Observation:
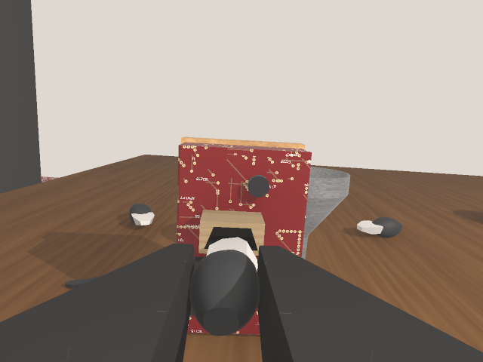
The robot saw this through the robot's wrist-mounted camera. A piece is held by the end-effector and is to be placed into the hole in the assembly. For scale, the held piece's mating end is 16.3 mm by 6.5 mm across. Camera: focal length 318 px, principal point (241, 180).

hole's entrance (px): (231, 238)
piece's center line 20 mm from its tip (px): (226, 276)
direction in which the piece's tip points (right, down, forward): [0.02, -0.26, 0.96]
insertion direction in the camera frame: [-0.04, -0.18, 0.98]
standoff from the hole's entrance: 1.7 mm
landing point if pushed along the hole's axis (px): (230, 240)
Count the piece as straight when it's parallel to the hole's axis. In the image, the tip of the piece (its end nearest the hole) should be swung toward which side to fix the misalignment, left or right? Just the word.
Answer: left
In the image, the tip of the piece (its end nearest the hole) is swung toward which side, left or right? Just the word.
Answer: right
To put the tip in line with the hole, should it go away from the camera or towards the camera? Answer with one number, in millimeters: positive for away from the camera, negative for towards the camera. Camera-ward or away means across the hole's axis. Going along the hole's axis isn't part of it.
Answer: -0.6
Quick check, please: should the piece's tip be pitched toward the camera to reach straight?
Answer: No
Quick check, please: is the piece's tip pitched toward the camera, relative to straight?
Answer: Yes
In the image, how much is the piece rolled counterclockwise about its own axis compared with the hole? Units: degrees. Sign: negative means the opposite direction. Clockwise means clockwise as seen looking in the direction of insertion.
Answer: 11
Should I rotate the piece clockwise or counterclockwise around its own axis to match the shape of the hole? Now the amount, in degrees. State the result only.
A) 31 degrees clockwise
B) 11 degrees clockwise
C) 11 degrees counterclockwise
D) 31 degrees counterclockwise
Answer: B
